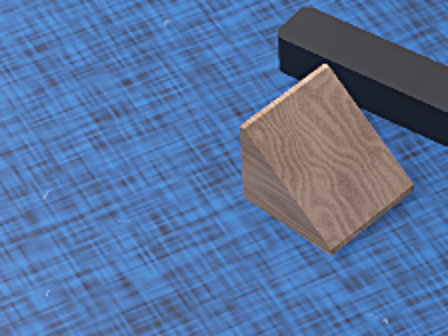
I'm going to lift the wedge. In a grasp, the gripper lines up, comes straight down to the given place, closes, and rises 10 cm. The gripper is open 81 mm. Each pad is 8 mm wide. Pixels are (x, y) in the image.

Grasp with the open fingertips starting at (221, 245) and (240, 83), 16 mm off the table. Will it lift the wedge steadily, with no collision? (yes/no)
no
